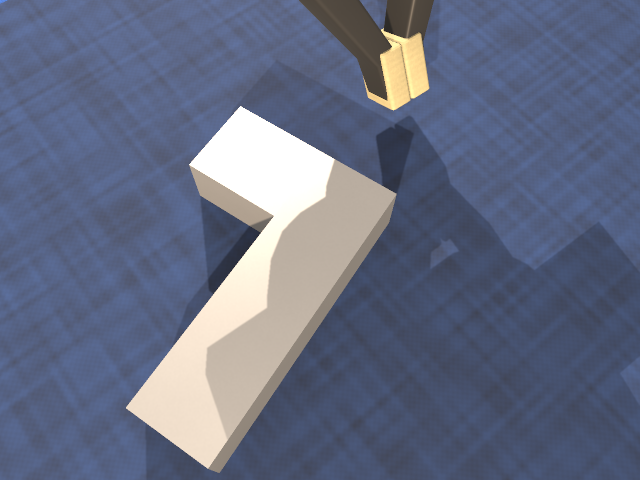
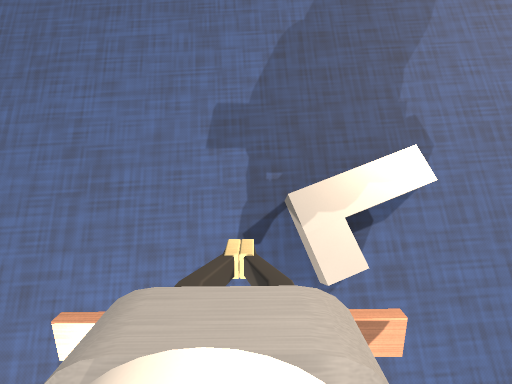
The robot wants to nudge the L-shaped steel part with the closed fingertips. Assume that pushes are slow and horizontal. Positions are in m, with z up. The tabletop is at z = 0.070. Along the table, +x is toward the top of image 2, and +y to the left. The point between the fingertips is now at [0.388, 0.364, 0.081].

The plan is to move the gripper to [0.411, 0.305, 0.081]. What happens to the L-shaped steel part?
It slides along with almost no turn.

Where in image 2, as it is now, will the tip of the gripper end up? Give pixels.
[328, 214]

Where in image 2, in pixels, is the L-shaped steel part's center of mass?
[351, 205]

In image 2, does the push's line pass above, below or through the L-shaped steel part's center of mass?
Through it

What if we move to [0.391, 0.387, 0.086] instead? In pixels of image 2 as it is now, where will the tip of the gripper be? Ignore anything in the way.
[204, 245]
